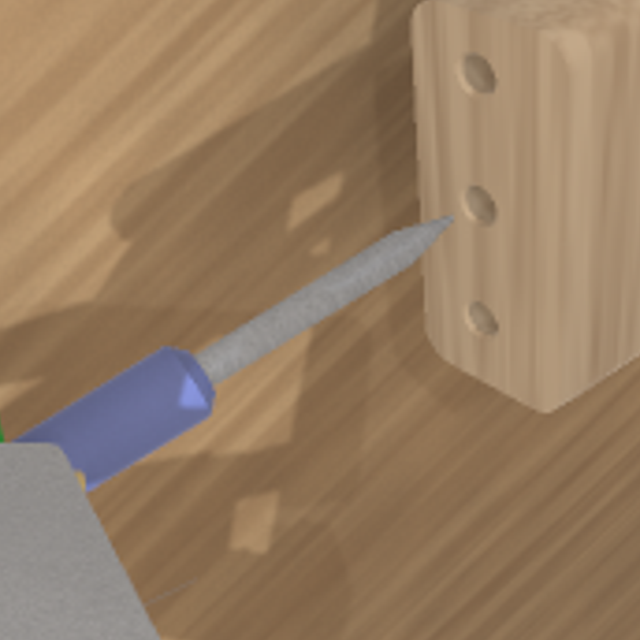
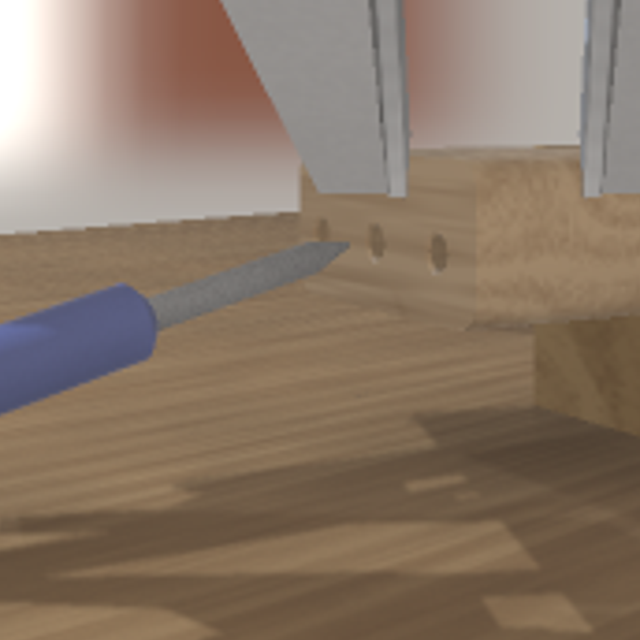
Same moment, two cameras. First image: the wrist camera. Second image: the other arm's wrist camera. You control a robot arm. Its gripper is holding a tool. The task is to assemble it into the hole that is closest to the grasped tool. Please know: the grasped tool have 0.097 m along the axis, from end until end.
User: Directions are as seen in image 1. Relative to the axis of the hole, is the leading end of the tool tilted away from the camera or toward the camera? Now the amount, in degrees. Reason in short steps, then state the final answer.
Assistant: If it were straight, the tool would be seen about 55° from end-on
It's seen about 72° from end-on
Its rear end leans 72 - 55 = 17° away from the camera, so its leading end points toward the camera
Answer: 17° toward
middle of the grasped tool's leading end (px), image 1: (453, 217)
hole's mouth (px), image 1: (478, 206)
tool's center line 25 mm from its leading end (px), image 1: (277, 325)
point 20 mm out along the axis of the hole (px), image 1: (353, 282)
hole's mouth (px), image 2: (374, 242)
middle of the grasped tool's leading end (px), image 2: (348, 244)
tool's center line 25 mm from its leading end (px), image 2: (211, 293)
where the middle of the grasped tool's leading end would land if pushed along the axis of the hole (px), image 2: (373, 243)
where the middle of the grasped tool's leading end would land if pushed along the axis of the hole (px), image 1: (477, 202)
